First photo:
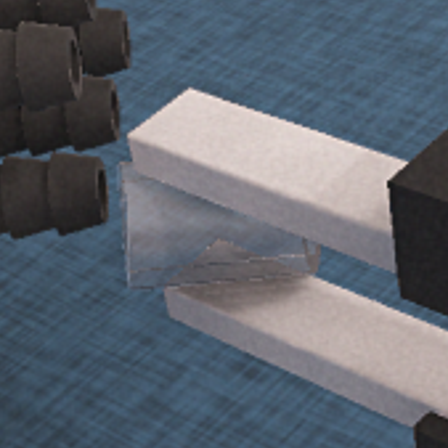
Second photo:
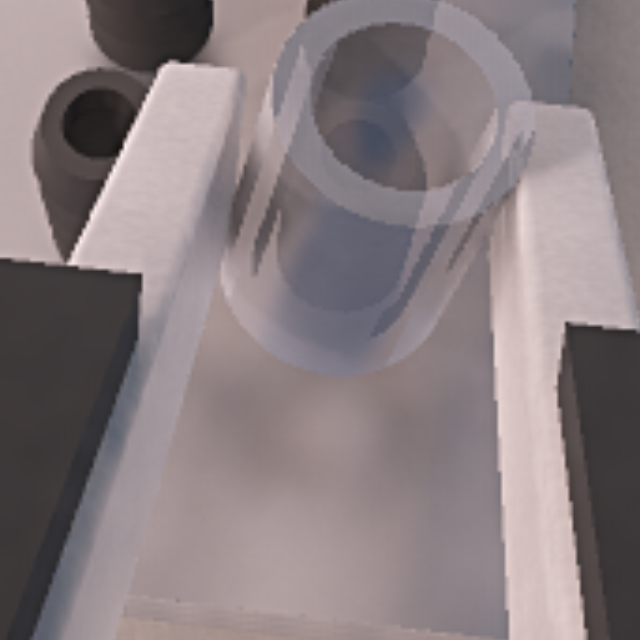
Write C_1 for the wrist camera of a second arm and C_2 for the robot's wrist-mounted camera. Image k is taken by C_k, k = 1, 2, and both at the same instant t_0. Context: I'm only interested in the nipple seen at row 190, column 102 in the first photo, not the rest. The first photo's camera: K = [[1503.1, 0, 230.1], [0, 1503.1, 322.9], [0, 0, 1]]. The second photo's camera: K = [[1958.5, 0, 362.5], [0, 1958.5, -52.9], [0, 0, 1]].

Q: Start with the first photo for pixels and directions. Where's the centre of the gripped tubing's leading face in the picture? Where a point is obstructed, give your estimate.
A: (124, 227)
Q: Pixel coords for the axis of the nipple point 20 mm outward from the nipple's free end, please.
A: (241, 178)
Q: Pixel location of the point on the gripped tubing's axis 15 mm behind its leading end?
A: (232, 217)
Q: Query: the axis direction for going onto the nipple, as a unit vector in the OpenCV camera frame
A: [-0.99, 0.07, 0.10]
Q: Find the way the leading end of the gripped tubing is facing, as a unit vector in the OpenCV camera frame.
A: [-0.99, 0.10, -0.10]
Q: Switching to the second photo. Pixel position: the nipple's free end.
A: (359, 154)
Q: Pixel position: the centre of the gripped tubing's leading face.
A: (333, 266)
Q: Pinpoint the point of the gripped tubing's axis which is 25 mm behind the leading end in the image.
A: (402, 109)
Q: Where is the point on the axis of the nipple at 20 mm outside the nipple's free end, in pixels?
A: (376, 64)
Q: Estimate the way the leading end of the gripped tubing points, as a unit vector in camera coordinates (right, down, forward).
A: [-0.19, 0.55, 0.81]
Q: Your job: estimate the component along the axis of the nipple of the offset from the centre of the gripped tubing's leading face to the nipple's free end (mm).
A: 4.2 mm
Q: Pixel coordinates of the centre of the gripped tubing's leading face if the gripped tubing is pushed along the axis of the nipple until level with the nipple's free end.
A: (331, 281)
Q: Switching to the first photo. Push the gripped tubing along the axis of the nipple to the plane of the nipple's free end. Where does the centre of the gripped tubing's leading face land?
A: (94, 229)
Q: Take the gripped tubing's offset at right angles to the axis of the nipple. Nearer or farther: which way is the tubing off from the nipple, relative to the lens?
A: Nearer
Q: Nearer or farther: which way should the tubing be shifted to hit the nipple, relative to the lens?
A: Farther
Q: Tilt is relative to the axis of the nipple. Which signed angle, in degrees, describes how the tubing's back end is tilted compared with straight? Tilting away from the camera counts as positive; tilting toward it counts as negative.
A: +12°
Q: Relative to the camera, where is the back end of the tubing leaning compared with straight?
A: Away from the camera
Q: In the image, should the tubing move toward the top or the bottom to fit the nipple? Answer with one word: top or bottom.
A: top
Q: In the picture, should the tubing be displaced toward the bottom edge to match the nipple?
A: No
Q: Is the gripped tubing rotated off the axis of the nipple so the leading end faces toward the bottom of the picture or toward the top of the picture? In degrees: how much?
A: 0 degrees
